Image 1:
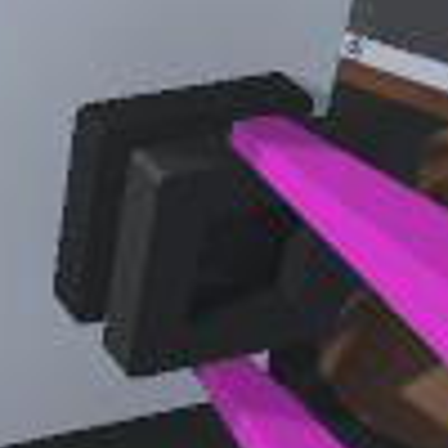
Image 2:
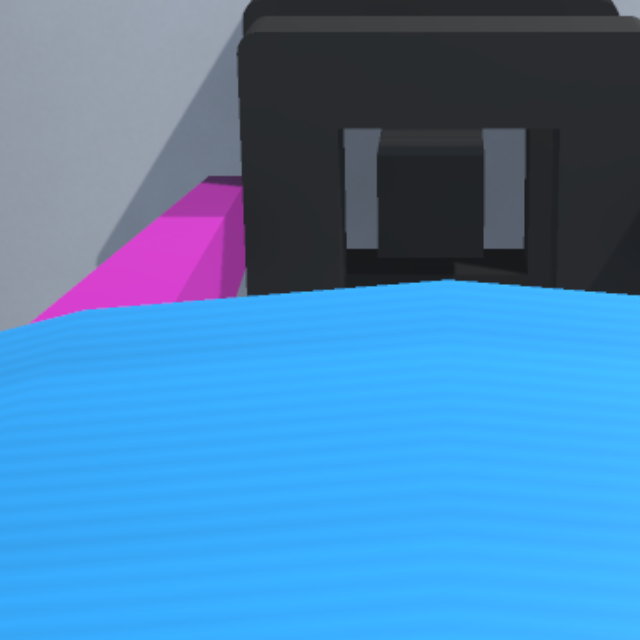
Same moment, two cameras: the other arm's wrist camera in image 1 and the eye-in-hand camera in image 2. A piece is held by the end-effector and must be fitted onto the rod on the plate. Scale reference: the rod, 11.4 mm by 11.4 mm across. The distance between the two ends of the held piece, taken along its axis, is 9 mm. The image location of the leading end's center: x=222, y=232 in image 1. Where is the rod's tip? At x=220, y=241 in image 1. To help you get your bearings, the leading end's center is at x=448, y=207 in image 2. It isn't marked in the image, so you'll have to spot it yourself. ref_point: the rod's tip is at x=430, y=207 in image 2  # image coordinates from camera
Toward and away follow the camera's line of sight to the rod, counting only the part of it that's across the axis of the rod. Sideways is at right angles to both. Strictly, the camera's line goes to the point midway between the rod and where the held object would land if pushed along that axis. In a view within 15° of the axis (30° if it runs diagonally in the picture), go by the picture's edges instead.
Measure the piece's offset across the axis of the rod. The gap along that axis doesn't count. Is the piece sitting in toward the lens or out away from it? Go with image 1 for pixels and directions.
in
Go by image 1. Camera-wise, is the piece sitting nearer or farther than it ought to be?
nearer
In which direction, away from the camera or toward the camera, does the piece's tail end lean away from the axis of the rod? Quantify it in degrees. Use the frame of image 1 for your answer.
0°
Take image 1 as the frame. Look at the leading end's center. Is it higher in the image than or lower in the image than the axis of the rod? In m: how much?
higher, 0.0013 m
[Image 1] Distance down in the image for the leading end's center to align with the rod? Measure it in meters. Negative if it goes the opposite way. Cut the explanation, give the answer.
+0.0013
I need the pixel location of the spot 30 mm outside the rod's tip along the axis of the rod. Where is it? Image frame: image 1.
x=320, y=341
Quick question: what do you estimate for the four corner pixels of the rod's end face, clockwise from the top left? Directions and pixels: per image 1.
x=196, y=219, x=255, y=208, x=243, y=263, x=185, y=274
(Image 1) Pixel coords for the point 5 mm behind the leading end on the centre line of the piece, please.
x=237, y=248
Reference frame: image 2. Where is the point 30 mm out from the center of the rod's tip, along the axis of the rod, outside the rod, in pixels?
x=427, y=305
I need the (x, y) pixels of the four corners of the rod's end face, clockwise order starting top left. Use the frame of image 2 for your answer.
x=376, y=155, x=484, y=155, x=483, y=257, x=378, y=257
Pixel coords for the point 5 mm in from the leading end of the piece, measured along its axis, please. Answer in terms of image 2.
x=448, y=221
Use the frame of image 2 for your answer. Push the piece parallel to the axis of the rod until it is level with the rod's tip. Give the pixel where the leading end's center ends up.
x=448, y=206
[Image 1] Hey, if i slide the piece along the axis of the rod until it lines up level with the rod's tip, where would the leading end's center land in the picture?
x=221, y=232
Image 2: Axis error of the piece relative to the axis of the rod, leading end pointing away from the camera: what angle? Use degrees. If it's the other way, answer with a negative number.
0
